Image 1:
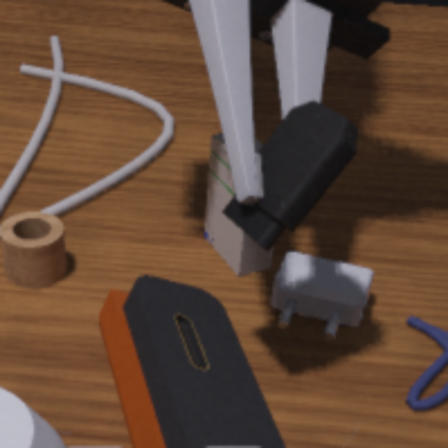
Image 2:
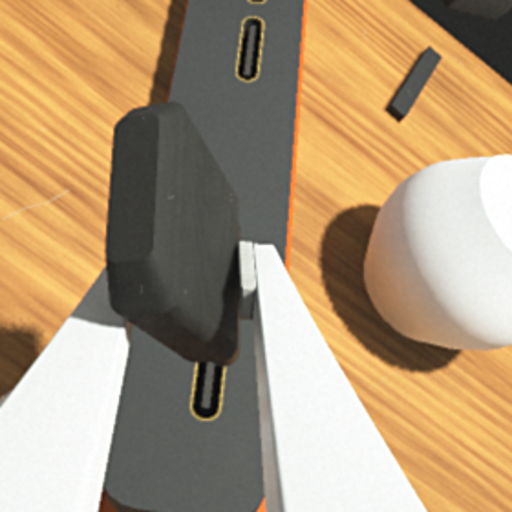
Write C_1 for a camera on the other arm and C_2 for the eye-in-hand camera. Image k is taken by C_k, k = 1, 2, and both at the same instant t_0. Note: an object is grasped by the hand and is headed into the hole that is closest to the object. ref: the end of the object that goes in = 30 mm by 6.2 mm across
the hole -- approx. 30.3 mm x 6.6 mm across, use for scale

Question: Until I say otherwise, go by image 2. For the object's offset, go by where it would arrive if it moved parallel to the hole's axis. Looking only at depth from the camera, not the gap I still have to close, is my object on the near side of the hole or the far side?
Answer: It's on the near side.
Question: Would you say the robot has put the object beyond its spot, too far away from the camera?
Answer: No
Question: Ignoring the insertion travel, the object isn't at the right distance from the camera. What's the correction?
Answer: Move it farther from the camera.
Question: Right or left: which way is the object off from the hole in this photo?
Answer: It's off to the right.
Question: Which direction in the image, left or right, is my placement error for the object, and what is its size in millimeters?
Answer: Right, 0.9 mm
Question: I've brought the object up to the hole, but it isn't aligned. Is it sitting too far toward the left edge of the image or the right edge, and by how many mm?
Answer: The right edge, 0.9 mm
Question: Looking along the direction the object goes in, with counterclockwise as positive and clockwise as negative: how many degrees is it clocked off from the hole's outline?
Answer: 4.1°
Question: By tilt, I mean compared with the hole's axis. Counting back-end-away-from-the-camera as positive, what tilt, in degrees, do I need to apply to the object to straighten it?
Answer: 13.8 degrees
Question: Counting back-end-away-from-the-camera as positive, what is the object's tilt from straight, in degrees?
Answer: -13.8 degrees
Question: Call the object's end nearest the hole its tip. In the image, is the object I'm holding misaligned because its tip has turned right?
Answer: Yes
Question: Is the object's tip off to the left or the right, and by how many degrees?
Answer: The right, 17.7°
